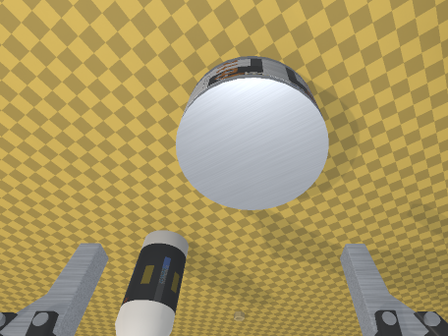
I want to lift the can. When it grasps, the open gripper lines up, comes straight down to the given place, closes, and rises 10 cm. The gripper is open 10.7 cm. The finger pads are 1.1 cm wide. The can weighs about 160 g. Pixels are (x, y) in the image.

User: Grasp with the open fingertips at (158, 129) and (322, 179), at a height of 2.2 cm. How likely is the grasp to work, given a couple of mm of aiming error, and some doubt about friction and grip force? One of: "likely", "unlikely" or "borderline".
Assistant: likely
